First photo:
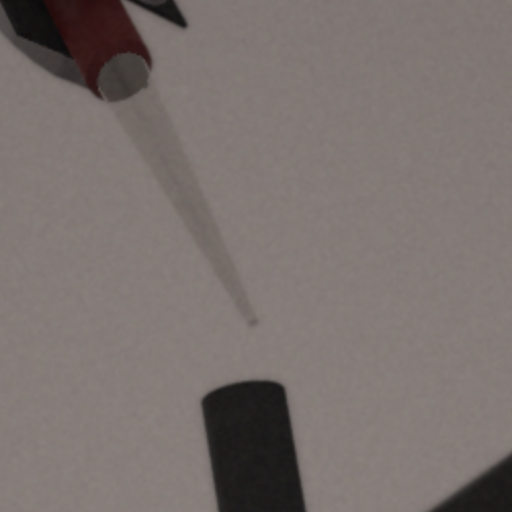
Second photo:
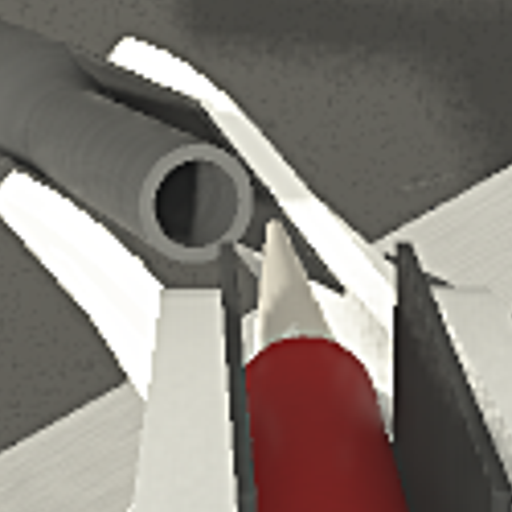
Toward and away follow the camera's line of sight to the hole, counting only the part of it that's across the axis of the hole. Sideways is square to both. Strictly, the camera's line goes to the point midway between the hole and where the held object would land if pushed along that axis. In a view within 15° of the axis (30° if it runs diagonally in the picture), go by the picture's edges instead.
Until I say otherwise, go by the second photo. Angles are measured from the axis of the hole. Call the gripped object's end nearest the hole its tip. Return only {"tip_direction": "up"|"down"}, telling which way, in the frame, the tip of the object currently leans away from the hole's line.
{"tip_direction": "up"}
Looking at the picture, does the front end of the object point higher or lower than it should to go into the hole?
higher
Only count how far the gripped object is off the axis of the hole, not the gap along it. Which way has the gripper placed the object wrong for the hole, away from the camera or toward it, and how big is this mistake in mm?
Away from the camera, 4.3 mm.
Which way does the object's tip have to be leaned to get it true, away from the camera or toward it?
Toward
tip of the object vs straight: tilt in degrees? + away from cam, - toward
+13.5°
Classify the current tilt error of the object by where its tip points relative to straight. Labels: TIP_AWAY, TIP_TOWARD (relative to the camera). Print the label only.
TIP_AWAY
